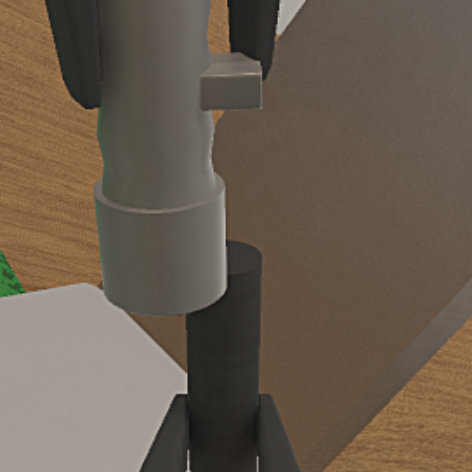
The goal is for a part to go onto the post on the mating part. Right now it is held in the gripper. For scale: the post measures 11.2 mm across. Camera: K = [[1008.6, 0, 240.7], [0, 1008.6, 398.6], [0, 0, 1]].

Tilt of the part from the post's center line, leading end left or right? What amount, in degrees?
right, 1°
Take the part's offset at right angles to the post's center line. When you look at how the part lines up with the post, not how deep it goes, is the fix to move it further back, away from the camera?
Yes
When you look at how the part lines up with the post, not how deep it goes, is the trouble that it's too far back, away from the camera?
No
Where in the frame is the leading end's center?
[165, 287]
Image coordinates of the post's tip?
[223, 256]
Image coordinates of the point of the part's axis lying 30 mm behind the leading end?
[151, 62]
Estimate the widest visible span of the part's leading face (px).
123 px
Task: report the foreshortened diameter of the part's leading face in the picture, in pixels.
58 px
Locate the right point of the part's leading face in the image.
[226, 285]
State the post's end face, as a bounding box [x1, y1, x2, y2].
[184, 239, 261, 274]
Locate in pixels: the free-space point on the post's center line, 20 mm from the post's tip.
[223, 120]
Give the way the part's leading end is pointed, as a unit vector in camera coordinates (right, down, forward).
[0.01, 0.83, 0.56]
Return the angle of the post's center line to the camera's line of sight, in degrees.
63°
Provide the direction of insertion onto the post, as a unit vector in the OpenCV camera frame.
[-0.01, 0.82, 0.57]
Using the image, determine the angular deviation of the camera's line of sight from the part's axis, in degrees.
62°
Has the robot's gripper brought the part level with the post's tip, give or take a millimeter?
yes
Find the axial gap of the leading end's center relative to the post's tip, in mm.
0.3 mm
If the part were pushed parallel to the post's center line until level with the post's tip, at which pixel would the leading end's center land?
[165, 289]
